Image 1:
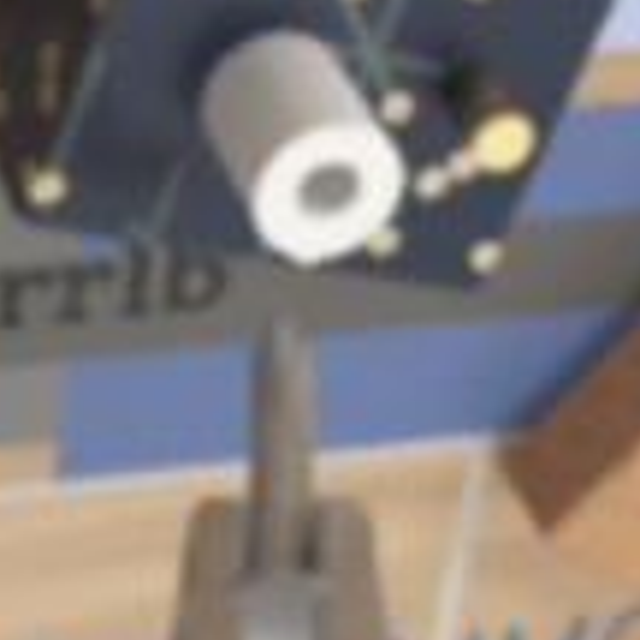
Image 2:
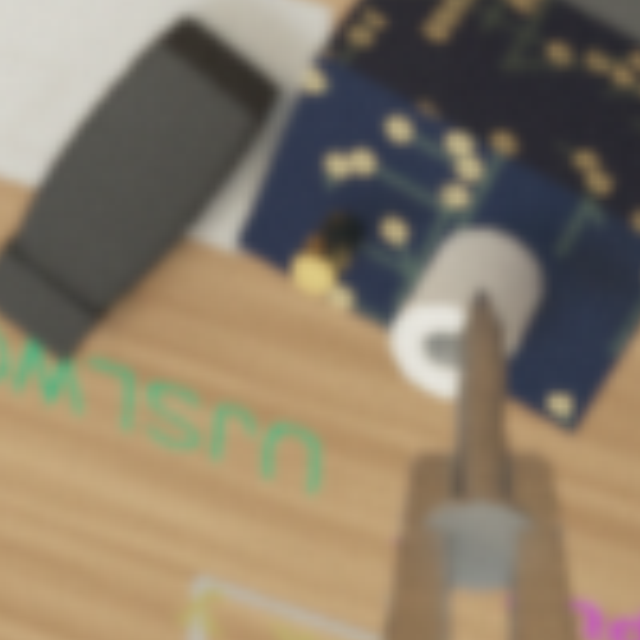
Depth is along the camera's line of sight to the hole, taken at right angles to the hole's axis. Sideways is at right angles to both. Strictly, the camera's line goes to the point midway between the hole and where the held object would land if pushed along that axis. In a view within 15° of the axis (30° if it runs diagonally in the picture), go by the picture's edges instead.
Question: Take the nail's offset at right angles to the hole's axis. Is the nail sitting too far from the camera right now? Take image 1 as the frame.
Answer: Yes

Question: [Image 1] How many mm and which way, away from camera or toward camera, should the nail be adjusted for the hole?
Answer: 5.8 mm toward the camera.

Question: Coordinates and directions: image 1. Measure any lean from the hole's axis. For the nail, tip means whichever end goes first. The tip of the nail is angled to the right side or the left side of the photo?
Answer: It is angled to the right side.

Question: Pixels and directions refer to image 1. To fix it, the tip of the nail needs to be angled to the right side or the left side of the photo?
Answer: It needs to be angled to the left side.

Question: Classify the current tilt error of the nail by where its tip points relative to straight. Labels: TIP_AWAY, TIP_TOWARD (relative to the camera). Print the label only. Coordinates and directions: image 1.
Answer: TIP_AWAY

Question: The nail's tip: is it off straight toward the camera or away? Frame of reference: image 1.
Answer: Away, by 8°.

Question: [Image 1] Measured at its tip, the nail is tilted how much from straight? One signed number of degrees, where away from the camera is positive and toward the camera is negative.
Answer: +8°

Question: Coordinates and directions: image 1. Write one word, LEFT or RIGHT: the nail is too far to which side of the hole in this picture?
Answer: LEFT

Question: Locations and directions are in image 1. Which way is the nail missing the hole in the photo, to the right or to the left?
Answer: It's missing it to the left.
